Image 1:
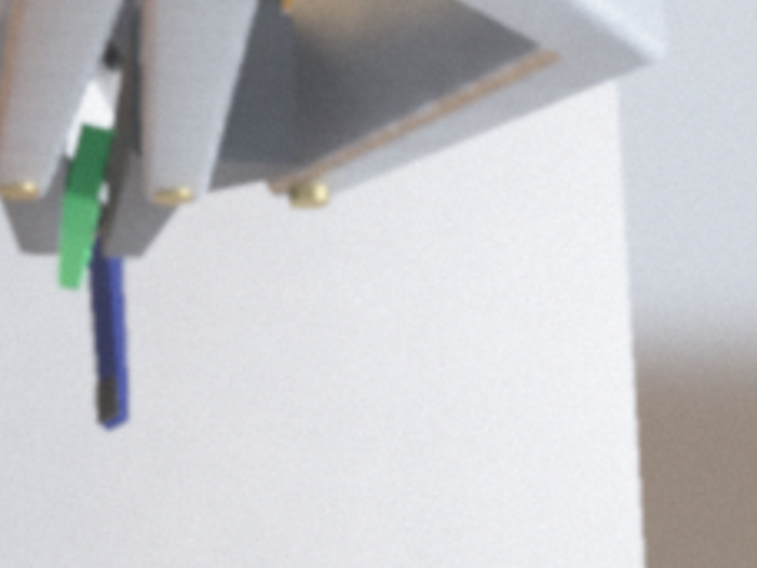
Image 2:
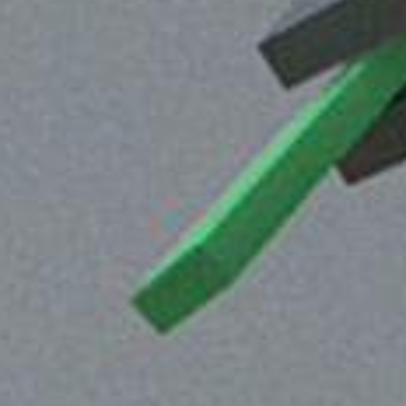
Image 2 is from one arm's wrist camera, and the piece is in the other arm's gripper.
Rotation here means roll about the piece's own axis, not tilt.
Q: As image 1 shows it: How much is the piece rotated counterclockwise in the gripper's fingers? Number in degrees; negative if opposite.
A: -11.4
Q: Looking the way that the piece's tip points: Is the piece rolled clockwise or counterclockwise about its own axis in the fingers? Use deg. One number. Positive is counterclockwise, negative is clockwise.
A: -11.4
